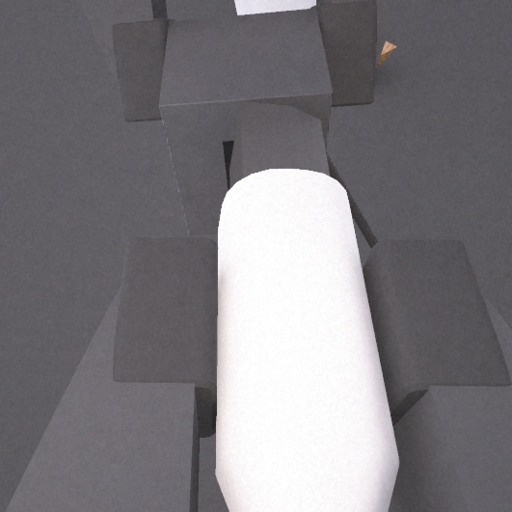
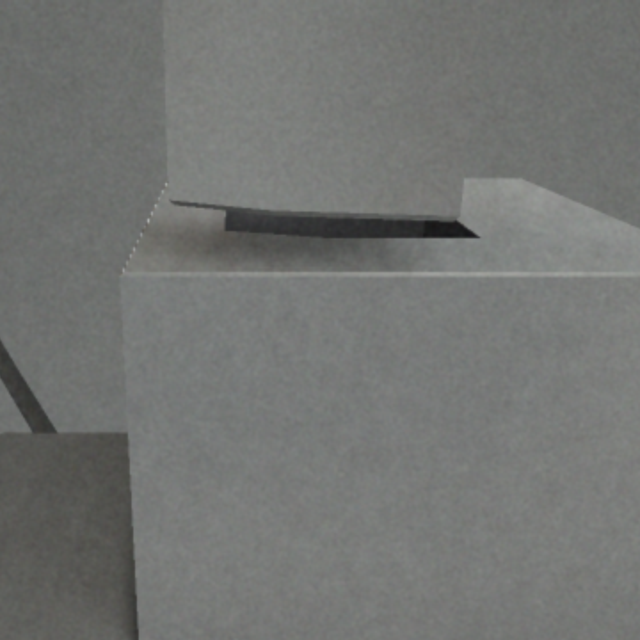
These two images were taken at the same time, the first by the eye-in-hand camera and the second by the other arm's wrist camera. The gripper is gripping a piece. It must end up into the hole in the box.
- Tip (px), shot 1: x=273, y=139
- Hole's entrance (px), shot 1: x=262, y=169
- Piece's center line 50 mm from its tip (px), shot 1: x=300, y=456
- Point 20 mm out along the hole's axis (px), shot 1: x=268, y=258
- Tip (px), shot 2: x=320, y=194
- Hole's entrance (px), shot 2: x=338, y=215
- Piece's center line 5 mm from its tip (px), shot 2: x=325, y=84
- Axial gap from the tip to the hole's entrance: 2.4 mm
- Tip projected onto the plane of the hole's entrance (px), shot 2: x=318, y=244
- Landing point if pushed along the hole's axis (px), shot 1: x=272, y=130

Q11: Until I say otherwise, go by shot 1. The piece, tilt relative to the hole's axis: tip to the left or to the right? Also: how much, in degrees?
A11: 0.0 degrees

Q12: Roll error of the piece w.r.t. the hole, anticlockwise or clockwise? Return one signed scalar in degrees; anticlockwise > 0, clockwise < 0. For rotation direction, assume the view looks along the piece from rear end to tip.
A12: -11.2

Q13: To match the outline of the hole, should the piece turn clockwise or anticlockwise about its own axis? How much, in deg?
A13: Anticlockwise, 11.2 degrees

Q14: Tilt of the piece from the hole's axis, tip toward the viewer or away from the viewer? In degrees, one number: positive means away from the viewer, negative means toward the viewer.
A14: 0.0

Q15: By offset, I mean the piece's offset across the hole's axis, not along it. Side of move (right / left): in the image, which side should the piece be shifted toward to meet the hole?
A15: Left

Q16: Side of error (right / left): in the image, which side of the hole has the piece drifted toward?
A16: Right

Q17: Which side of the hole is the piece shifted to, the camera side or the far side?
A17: The camera side, 9.0 mm.

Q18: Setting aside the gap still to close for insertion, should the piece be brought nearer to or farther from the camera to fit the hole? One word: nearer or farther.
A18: farther

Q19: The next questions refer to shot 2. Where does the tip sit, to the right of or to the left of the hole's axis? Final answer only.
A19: Left

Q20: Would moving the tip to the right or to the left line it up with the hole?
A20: Right
